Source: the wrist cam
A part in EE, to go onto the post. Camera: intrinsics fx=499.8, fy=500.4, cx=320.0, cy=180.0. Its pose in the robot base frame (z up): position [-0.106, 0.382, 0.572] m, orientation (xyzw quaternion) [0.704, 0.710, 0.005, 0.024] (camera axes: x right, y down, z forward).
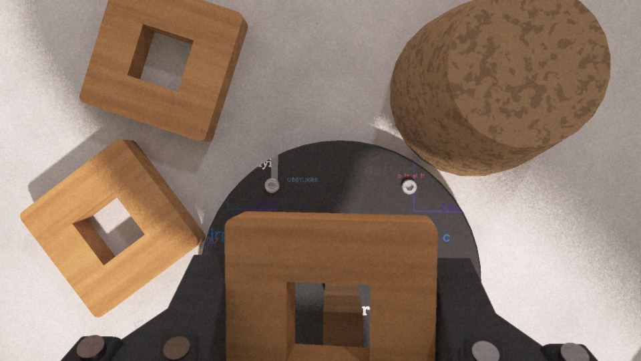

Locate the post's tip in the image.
[342, 331]
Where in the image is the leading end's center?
[332, 308]
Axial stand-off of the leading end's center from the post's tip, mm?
3.9 mm
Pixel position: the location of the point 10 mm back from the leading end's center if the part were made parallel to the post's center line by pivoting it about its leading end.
[332, 323]
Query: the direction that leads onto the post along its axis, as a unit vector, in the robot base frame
[0.00, 0.00, -1.00]
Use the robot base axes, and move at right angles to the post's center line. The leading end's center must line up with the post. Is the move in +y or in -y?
+y
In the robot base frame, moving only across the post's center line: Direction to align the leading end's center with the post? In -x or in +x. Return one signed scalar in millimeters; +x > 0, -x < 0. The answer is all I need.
6.5
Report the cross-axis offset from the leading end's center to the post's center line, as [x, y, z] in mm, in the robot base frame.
[6.5, 2.3, 0.0]
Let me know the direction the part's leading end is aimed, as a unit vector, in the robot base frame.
[-0.03, 0.10, -0.99]
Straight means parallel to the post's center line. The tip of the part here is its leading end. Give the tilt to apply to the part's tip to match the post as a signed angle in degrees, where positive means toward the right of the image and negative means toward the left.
-6°
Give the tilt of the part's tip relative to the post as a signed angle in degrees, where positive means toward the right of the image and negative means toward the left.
+6°
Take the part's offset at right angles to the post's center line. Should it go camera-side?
No.
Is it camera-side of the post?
Yes.
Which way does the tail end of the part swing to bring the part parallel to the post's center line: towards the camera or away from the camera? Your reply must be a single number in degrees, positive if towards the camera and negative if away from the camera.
1
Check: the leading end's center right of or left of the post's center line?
Left
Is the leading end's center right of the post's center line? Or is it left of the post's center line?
Left
